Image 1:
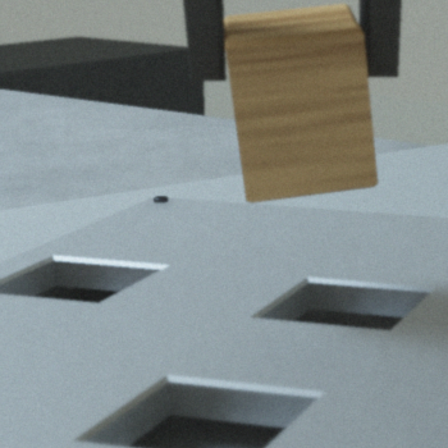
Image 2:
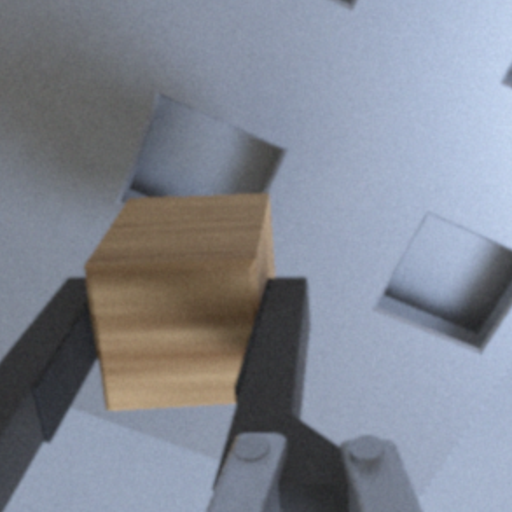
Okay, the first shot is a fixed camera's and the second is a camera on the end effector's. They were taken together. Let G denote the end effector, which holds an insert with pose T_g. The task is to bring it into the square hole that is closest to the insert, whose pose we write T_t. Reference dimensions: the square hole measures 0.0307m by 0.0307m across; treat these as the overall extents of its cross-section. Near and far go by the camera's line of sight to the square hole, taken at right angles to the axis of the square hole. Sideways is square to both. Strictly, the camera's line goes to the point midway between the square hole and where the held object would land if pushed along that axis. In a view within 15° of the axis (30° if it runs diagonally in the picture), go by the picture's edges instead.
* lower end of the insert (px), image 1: x=308, y=175
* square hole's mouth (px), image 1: x=346, y=302
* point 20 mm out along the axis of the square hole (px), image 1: x=344, y=216
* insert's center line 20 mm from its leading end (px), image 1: x=298, y=90
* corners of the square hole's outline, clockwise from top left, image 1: x=255, y=316, x=309, y=278, x=430, y=288, x=387, y=329
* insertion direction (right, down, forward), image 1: [-0.01, 0.98, 0.20]
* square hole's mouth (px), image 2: x=199, y=177
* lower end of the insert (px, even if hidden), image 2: x=206, y=256
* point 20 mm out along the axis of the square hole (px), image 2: x=178, y=216
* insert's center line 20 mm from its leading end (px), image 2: x=192, y=299
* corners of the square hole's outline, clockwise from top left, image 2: x=159, y=96, x=283, y=151, x=236, y=251, x=119, y=202
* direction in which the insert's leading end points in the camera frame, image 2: [-0.09, -0.34, 0.94]
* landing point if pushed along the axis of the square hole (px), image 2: x=233, y=196
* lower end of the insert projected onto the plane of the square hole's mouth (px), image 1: x=310, y=297
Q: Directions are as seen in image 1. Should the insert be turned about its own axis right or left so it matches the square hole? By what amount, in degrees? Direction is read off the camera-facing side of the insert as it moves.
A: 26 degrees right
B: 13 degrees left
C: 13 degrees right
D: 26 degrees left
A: D
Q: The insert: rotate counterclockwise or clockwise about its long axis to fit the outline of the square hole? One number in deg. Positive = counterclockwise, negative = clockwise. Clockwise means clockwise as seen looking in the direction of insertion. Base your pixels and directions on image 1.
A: -26
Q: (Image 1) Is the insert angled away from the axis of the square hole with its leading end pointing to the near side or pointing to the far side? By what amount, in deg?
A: 7 degrees to the far side
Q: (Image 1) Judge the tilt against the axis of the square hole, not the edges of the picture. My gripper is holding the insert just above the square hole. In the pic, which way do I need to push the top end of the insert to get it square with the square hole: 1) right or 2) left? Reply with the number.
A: 1
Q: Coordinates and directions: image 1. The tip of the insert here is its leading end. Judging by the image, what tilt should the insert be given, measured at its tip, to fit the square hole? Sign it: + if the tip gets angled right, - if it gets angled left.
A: -5°
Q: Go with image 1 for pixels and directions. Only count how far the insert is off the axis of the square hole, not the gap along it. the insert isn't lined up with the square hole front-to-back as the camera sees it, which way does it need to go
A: forward, toward the camera
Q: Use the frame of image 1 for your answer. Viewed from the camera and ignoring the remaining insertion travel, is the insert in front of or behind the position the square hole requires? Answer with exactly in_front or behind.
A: behind
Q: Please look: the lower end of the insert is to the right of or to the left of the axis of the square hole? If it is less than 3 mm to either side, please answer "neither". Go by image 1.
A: left
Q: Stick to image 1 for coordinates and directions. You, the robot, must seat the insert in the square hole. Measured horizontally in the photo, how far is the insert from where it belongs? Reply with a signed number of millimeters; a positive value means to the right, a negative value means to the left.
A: -8 mm
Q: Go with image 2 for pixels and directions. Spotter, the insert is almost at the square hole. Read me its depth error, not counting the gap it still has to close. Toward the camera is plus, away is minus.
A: -1 mm
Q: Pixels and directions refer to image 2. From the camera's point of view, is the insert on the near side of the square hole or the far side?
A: The far side.
